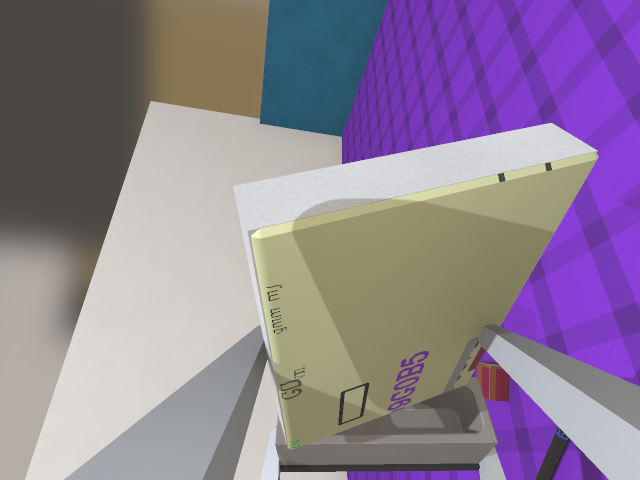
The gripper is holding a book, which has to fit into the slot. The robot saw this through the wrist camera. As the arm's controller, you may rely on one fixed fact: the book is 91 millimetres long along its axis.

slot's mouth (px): [382, 408]
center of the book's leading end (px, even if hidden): [375, 397]
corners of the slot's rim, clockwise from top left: [287, 385], [471, 384], [486, 432], [285, 433]
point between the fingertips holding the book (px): [375, 333]
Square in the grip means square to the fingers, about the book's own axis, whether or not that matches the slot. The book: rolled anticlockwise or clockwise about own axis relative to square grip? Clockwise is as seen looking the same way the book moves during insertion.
anticlockwise
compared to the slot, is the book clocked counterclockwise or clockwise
counterclockwise
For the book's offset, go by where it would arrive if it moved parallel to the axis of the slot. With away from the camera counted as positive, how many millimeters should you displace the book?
1.7 mm
